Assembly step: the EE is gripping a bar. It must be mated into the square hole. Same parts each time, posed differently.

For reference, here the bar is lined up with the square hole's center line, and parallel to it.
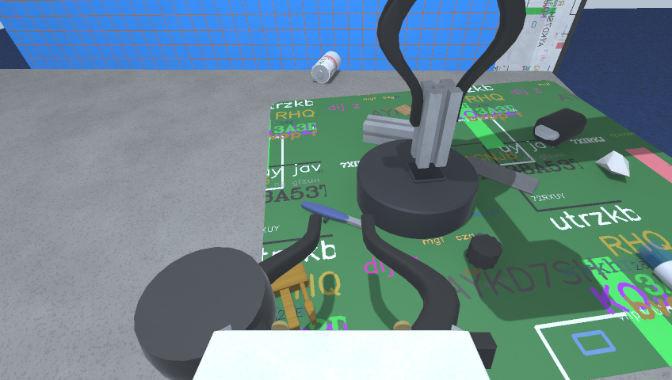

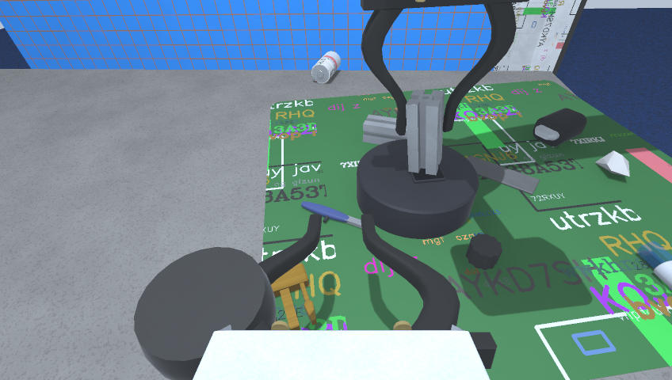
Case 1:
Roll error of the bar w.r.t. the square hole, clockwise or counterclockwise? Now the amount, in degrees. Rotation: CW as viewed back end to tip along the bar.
Clockwise, 30°
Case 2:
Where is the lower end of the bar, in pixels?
(425, 164)
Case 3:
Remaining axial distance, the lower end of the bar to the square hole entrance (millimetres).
2.5 mm

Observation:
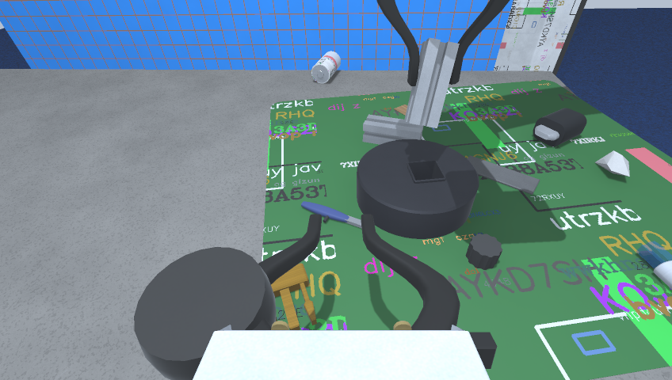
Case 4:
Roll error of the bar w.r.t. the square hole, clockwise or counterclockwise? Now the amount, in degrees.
Clockwise, 9°
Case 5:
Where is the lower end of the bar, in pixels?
(419, 124)
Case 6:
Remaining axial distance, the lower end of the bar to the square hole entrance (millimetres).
29.9 mm

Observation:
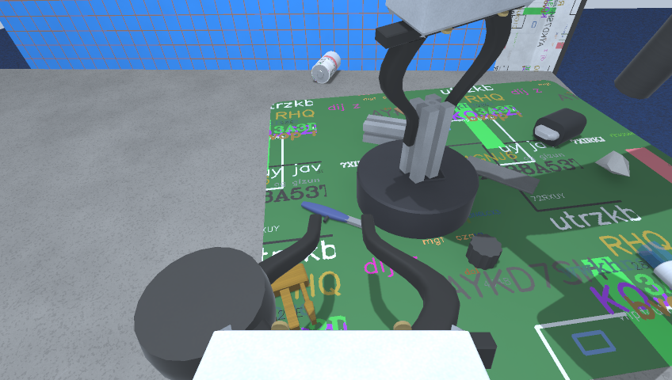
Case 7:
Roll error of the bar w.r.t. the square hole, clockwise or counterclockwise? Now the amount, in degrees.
Counterclockwise, 21°
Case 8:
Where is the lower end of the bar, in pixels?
(418, 172)
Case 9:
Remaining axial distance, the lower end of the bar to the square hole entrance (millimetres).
0.5 mm

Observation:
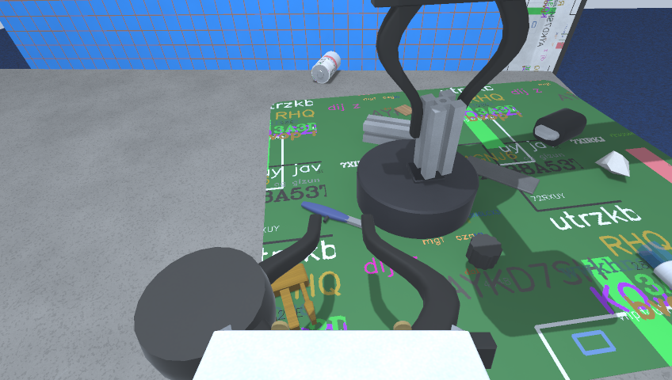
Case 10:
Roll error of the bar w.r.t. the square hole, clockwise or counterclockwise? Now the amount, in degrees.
Counterclockwise, 9°
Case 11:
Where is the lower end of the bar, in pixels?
(431, 167)
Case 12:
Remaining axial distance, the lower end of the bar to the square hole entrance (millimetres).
5.5 mm

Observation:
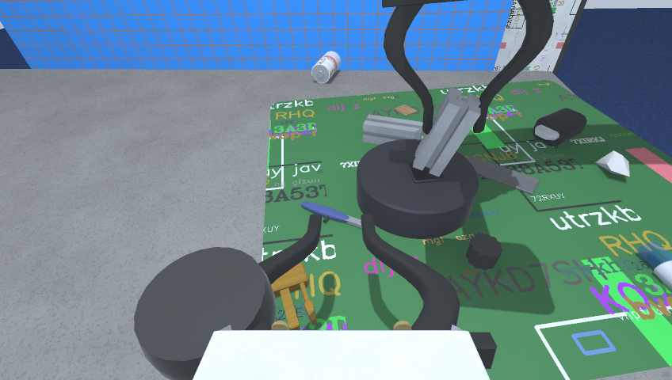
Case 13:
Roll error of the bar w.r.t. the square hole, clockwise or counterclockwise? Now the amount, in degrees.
Clockwise, 22°
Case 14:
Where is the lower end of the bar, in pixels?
(427, 163)
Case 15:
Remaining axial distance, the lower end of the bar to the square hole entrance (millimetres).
6.3 mm
